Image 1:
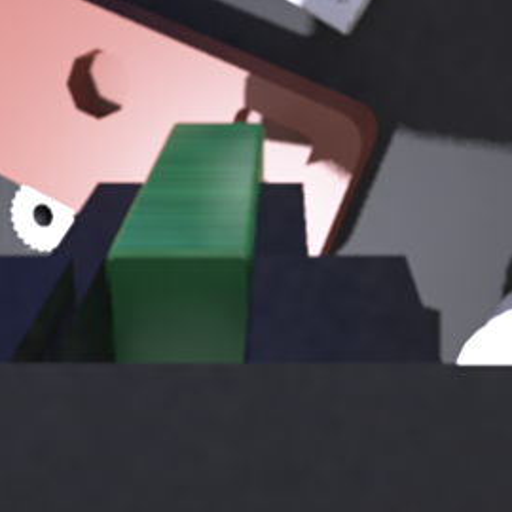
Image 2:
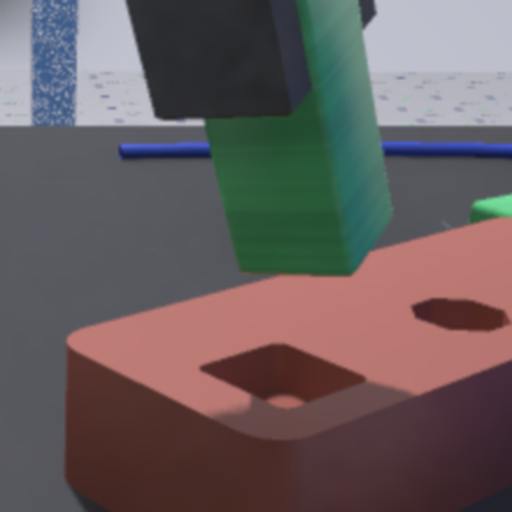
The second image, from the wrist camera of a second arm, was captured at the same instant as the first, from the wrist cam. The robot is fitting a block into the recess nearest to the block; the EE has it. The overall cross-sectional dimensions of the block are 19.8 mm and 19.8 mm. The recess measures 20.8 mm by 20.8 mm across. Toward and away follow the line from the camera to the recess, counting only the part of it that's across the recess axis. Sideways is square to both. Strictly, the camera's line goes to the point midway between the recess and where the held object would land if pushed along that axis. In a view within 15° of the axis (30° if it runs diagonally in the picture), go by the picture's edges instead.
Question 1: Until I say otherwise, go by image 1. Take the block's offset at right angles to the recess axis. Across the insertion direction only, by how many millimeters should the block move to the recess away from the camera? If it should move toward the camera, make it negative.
-0.9 mm
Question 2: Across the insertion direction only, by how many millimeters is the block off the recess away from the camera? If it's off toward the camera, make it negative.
+0.9 mm
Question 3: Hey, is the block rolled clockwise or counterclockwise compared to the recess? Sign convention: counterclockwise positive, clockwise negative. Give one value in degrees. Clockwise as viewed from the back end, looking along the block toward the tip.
20.3
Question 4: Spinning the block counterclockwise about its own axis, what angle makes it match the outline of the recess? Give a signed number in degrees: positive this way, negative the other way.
-20.3
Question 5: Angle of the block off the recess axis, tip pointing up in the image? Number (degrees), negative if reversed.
16.5
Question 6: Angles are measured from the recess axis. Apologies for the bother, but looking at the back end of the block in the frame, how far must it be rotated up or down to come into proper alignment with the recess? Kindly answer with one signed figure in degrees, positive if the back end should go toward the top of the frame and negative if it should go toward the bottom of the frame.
+16.5°
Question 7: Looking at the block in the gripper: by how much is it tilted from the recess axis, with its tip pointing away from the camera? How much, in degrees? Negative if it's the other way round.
8.7
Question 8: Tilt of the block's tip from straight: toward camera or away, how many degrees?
Away, 8.7°
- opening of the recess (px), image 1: [261, 160]
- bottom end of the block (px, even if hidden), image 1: [218, 164]
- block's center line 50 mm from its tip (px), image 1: [187, 288]
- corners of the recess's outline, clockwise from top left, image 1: [238, 105], [315, 139], [284, 216], [210, 180]
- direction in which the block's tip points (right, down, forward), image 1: [0.00, -0.24, 0.97]
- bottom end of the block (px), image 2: [316, 246]
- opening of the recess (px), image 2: [282, 373]
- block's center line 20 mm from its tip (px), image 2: [293, 131]
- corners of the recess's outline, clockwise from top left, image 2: [192, 367], [279, 340], [373, 379], [285, 410]
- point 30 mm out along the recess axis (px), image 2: [297, 196]
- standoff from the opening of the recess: 21.7 mm
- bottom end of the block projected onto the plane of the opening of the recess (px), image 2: [304, 371]
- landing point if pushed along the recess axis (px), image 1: [250, 148]
